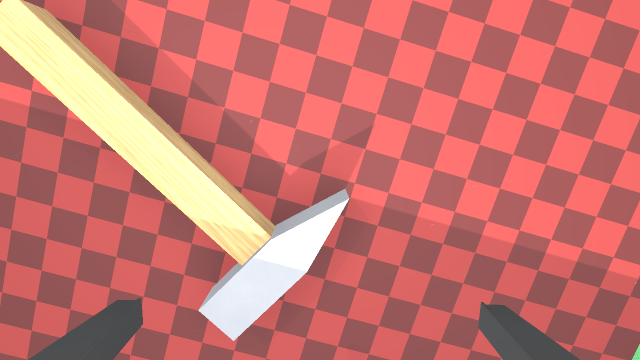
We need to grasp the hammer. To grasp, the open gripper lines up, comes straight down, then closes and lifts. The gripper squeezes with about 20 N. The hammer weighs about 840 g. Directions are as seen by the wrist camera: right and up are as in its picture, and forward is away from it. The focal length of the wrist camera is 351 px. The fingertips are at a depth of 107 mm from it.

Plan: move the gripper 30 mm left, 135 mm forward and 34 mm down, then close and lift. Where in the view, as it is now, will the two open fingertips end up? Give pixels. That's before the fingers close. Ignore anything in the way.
(198, 287) and (347, 289)

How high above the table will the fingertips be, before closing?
20 mm

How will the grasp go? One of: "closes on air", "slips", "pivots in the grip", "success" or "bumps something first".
pivots in the grip
